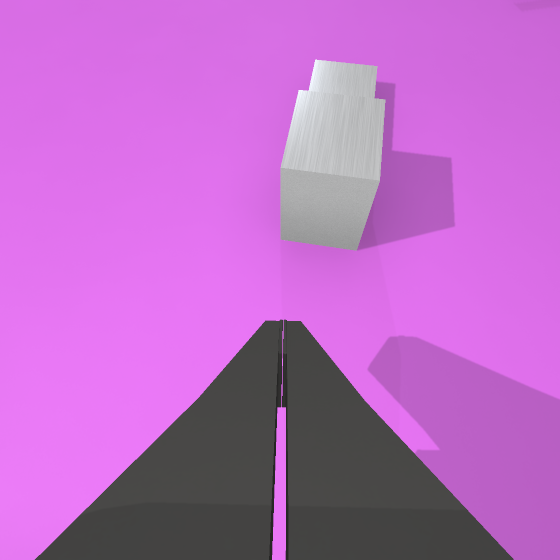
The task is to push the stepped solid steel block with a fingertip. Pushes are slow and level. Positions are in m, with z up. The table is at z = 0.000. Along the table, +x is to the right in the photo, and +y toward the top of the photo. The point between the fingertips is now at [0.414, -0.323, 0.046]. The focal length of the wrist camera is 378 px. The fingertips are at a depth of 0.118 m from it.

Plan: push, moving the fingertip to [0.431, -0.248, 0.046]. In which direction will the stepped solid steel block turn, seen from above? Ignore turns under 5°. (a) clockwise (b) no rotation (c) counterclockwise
b

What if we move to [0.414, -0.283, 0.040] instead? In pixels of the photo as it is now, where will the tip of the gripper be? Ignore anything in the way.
[282, 246]

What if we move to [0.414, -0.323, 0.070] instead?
[283, 312]
